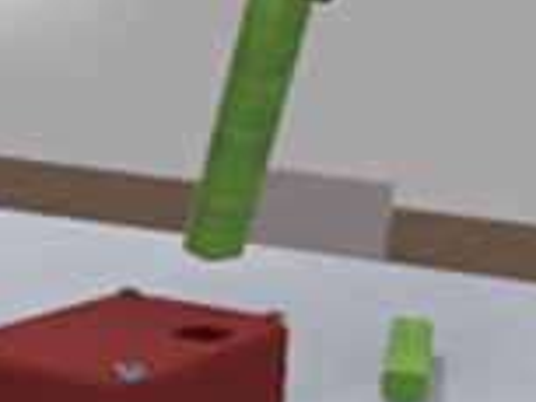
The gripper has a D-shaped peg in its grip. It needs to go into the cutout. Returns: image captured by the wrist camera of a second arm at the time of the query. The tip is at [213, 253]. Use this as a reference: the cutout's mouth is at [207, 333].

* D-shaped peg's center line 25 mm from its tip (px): [241, 149]
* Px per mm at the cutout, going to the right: 4.4
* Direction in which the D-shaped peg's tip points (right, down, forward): [-0.31, 0.88, 0.37]
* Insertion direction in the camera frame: [-0.09, 0.95, 0.30]
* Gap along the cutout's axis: 19 mm
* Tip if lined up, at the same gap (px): [210, 253]
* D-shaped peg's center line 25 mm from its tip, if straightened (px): [217, 142]
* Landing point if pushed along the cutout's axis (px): [209, 333]

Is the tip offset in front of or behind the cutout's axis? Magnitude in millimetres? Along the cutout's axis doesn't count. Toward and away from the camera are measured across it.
Hard to tell from this view: probably between 2 mm in front and 13 mm behind. I'd look again from closer, or from another side.

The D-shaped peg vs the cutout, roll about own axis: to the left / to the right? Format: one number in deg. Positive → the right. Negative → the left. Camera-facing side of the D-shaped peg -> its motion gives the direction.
-8

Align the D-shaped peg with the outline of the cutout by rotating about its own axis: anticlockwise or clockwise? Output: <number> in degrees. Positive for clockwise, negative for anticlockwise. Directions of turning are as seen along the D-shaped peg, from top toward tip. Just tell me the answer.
-8

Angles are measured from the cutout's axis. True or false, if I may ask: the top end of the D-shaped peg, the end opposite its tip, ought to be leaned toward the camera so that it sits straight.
False

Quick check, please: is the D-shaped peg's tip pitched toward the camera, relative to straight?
No
